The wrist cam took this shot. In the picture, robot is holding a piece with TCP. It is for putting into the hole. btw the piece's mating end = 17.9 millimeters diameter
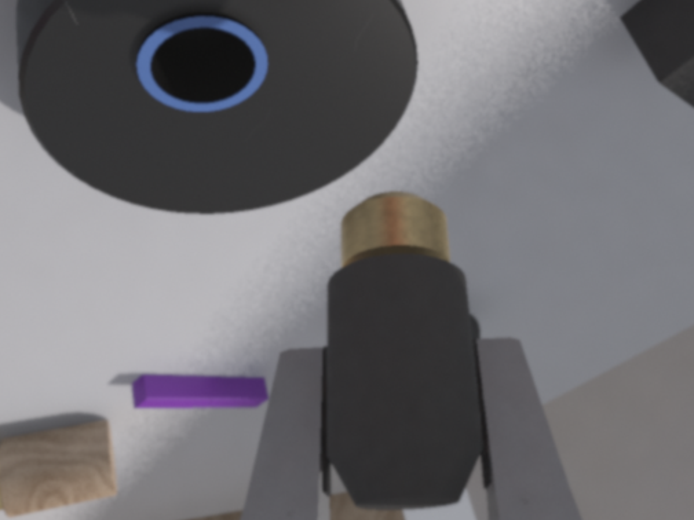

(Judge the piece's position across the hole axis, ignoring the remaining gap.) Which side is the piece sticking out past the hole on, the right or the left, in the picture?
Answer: right
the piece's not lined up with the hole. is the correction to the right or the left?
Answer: to the left
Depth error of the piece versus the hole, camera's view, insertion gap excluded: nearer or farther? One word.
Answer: farther
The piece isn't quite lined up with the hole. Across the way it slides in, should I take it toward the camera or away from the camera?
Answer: toward
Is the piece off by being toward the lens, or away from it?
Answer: Away from the lens, 8.5 mm.
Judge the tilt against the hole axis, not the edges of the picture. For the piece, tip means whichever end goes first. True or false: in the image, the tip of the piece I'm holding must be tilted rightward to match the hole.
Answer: False
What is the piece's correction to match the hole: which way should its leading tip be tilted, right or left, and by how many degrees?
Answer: Left, 13 degrees
